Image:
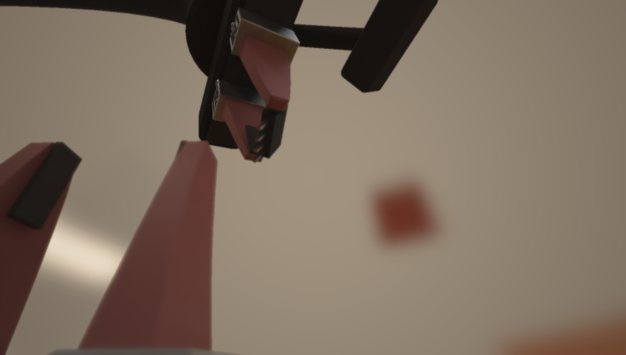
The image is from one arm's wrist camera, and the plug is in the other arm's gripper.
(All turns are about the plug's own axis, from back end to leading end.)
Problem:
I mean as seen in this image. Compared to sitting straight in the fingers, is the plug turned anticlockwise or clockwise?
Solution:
anticlockwise

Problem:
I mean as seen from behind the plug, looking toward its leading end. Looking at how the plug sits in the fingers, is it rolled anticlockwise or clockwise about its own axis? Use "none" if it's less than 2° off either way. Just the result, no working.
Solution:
clockwise
